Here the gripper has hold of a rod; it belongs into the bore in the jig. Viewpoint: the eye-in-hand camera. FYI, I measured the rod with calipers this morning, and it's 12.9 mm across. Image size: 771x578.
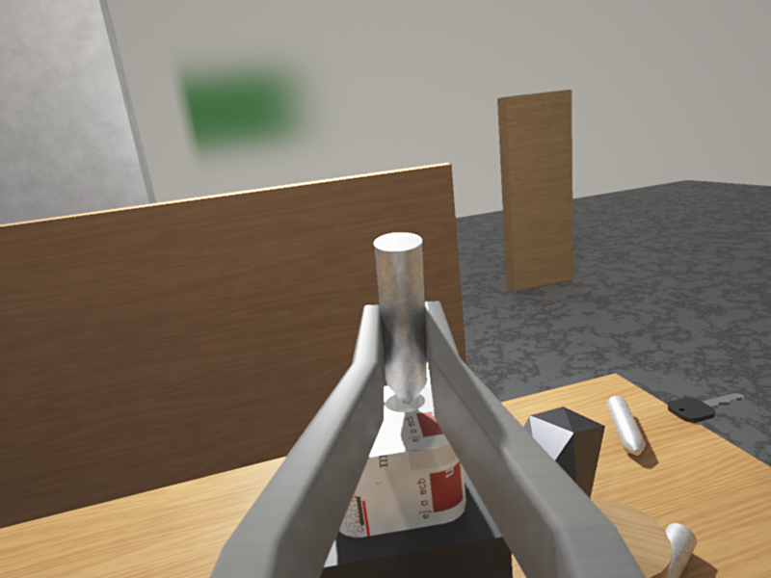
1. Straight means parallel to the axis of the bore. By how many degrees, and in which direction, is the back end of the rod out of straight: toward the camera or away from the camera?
10°, toward the camera
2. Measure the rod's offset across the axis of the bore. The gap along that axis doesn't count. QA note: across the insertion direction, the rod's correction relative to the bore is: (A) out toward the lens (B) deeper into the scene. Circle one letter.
B
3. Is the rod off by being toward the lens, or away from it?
Toward the lens, 3 mm.
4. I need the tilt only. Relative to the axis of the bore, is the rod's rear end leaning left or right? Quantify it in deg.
2° right
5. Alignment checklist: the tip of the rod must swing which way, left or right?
right
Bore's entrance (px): [405, 401]
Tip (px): [408, 400]
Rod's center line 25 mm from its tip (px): [403, 333]
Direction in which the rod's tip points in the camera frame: [0.07, 0.89, 0.45]
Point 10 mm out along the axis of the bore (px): [401, 374]
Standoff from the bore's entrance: 0.2 cm
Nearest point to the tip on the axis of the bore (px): [404, 396]
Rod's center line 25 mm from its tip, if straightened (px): [399, 327]
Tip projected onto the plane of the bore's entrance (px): [408, 405]
